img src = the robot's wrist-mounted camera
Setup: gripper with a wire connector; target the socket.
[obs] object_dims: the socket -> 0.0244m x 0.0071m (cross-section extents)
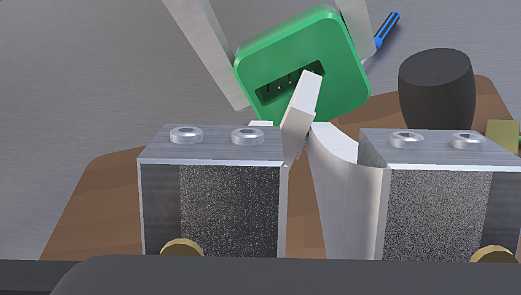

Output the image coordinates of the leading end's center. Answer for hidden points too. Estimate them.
(300, 102)
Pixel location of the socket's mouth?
(290, 83)
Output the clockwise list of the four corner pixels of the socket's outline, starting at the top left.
(253, 90), (319, 59), (327, 77), (262, 107)
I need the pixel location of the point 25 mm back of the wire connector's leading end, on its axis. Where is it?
(288, 143)
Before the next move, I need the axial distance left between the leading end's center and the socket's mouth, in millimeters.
3.9 mm
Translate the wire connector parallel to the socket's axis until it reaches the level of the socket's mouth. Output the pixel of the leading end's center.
(299, 98)
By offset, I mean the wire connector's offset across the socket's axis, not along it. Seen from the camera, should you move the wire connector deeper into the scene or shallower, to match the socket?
Shallower
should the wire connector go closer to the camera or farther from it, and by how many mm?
closer to the camera, 5.7 mm
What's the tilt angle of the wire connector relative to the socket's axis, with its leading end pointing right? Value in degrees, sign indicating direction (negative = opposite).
+13
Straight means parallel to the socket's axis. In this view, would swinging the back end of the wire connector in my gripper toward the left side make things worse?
Yes
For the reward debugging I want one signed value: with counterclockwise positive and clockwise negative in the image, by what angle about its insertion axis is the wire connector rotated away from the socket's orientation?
44°
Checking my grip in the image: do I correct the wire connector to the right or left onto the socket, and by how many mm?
Left, 2.4 mm
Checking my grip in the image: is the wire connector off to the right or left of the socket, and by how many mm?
Right, 2.4 mm
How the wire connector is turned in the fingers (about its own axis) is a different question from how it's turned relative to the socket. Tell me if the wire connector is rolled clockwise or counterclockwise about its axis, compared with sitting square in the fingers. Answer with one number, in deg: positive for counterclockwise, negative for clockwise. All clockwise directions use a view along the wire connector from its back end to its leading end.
-17
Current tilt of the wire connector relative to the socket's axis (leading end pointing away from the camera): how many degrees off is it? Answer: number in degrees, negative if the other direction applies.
-5
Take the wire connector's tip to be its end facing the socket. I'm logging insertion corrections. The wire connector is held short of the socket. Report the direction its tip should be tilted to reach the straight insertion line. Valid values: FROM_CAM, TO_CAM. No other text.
FROM_CAM
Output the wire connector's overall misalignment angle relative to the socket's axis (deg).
13 deg
